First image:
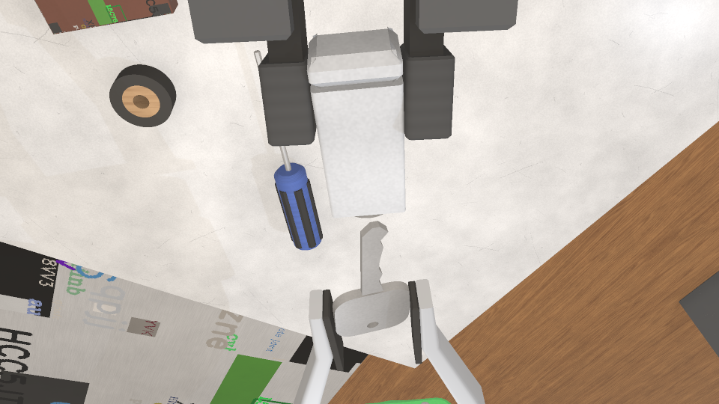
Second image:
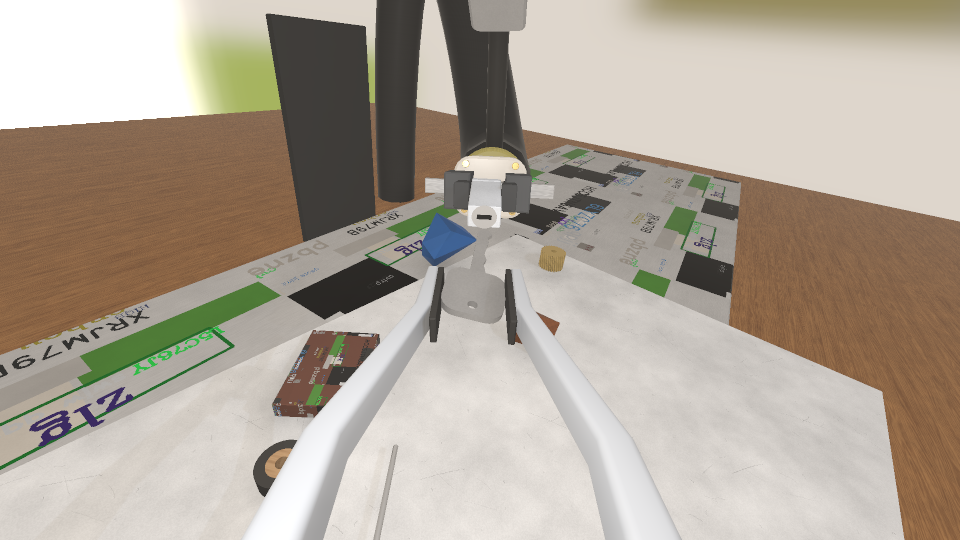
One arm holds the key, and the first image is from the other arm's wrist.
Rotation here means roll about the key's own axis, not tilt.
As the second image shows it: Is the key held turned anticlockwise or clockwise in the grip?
clockwise

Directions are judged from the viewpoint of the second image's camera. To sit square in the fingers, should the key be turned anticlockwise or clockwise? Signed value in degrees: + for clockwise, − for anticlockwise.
-11.2

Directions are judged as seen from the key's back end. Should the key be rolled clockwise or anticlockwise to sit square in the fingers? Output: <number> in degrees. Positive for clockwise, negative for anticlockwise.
-11.2
